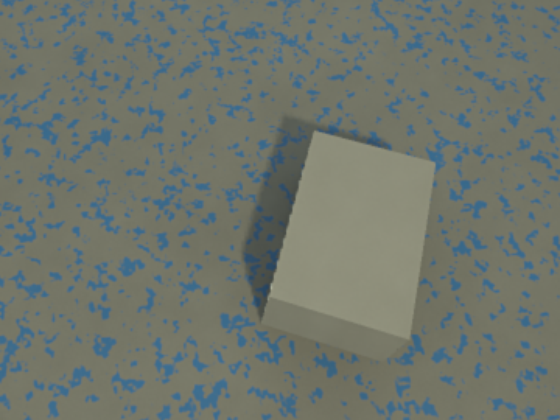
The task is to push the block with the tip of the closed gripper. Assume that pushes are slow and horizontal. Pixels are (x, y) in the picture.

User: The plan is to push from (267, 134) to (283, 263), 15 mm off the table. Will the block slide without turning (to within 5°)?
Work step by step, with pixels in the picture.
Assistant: In the picture, it goes mostly down.
The center of mass is at (347, 243).
The push's line passes left of the center of mass.
Pushing down, left of the center of mass, turns it counterclockwise.
Answer: No.
